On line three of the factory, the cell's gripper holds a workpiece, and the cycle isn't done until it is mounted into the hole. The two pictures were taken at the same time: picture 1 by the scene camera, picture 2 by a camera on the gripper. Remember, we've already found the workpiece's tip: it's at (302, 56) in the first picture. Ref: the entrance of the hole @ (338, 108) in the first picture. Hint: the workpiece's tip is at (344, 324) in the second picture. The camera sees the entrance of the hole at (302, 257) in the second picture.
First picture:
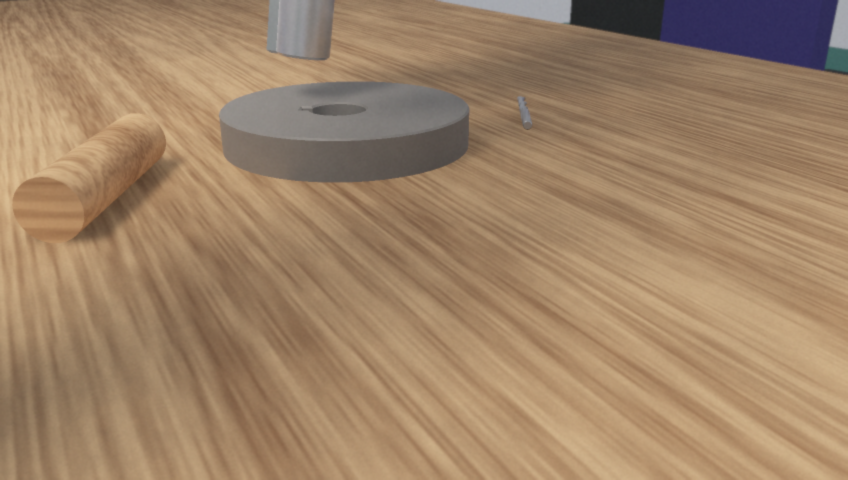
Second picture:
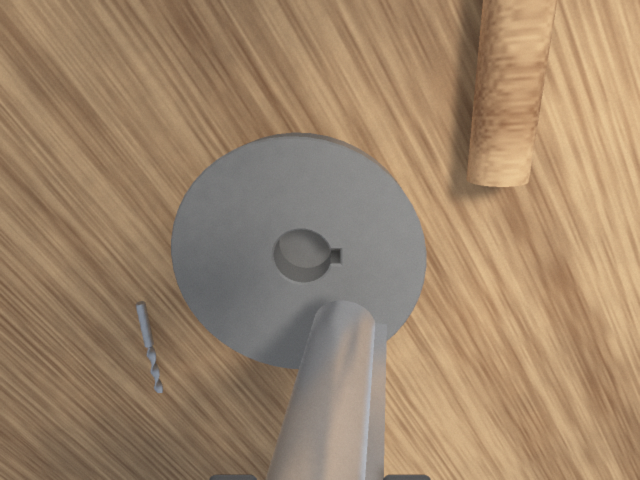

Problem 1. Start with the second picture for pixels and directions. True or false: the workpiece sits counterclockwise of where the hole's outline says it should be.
False.
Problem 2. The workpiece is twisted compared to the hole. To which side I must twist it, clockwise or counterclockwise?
Counterclockwise
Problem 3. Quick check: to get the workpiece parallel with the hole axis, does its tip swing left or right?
Left
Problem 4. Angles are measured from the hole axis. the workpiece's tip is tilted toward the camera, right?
yes
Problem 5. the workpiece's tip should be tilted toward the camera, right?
no
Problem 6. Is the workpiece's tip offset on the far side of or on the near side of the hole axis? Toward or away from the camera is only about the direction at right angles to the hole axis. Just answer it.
Far side
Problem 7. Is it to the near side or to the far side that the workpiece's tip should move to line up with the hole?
Near side
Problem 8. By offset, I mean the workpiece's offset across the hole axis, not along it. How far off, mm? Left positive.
-20 mm
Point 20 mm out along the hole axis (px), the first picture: (335, 61)
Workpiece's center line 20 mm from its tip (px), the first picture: (306, 9)
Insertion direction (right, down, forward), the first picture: [0.00, 0.92, 0.39]
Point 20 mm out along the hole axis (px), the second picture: (296, 280)
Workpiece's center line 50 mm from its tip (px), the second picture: (321, 451)
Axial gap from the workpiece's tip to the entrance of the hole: 19 mm
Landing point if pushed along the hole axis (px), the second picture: (344, 298)
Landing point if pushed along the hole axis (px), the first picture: (305, 98)
